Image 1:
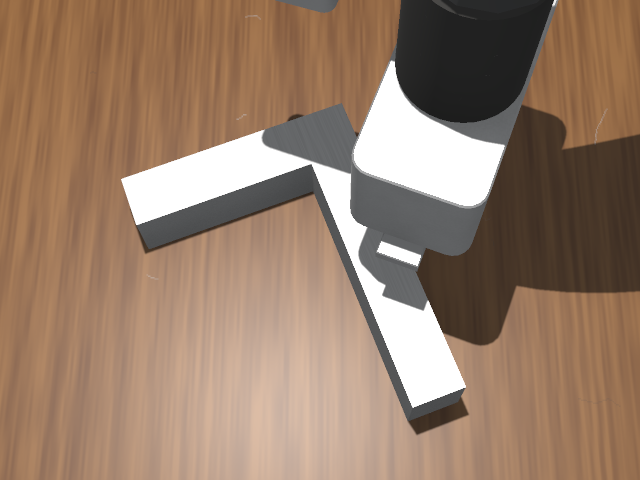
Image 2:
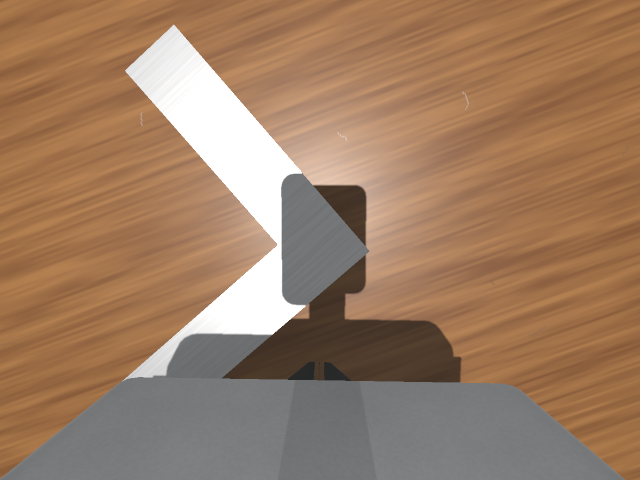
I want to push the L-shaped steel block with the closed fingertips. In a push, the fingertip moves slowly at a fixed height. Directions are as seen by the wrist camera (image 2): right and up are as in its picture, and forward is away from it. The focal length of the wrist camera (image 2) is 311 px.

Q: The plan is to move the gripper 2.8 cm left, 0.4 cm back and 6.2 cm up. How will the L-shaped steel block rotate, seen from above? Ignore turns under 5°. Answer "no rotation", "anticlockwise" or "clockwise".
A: anticlockwise

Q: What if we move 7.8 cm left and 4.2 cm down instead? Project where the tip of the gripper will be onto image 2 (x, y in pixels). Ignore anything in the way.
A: (145, 464)

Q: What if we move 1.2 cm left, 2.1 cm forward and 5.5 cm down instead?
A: (296, 462)

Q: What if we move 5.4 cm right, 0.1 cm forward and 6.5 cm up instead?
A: (440, 226)
